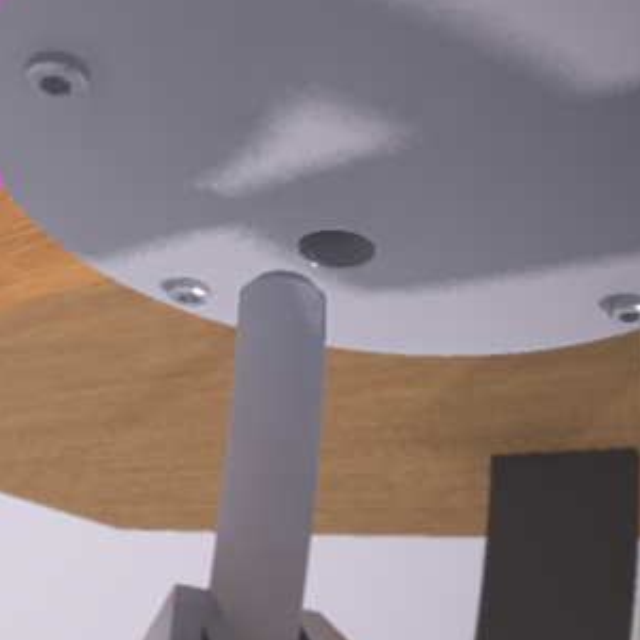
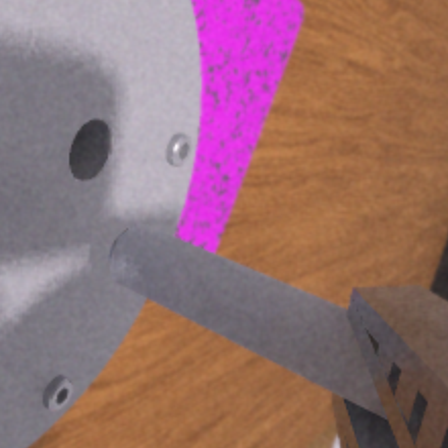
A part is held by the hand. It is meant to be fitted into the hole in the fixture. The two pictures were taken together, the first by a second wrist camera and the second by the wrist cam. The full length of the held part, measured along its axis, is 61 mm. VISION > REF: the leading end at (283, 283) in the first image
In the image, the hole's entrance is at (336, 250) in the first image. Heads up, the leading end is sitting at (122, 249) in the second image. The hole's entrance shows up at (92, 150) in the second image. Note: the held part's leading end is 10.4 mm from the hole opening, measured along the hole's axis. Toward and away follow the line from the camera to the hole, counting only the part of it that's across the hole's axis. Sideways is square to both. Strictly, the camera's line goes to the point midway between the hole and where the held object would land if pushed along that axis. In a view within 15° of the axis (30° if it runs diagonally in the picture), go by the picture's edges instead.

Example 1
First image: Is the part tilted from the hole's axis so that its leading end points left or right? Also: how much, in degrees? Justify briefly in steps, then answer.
Leading end at (283, 283)
30 mm back along its center line: (260, 558)
If it were straight, that would be at (255, 558)
The difference has a component of 5.6 px right
At about 9.72 px/mm, that's 5.6 / 9.72 = 0.6 mm
Its rear end leans asin(0.6 / 30) = 1° that way, so its leading end points left
Final answer: 1 degree left
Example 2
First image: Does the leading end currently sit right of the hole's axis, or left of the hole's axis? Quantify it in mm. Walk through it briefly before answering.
Leading end at (283, 283), hole at (336, 250)
Gap along the axis ≈ 10.4 mm
Pushed straight in, it lands at (286, 201)
Its miss has a component of 50.4 px left
Scale that way ≈ 8.11 px/mm
Offset = 50.4 / 8.11 = 6.2 mm
Final answer: 6.2 mm left
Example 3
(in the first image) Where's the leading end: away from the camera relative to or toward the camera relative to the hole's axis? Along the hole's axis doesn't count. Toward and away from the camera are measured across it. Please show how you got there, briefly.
The first image: leading end at (283, 283), hole at (336, 250)
The second image: leading end at (122, 249), hole at (92, 150)
Let g be the gap along the axis, d the offset away from the first image's camera, and s the offset to the right in the first image
s ≈ -6.2 mm
In the first image it looks 3.9 mm out along the axis: 0.88 g + 0.47 d + 0.01 s = 3.9
In the second image it looks 12.7 mm across the axis (down is positive): -0.93 d - 0.36 s = 12.7
Solving: g = 10.5 mm, d = -11.3 mm
Final answer: Toward
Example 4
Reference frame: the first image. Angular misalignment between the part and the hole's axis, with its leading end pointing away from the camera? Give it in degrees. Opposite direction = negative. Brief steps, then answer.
If it were straight, the part would be seen about 65° from end-on
It's seen about 64° from end-on
Its rear end leans 65 - 64 = 1° toward the camera, so its leading end points away from the camera
Final answer: 1
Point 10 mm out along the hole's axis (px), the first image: (333, 324)
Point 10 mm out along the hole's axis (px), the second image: (142, 168)
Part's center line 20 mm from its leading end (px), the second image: (237, 302)
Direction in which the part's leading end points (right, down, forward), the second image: [-0.73, -0.30, 0.61]
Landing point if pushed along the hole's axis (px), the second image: (72, 227)
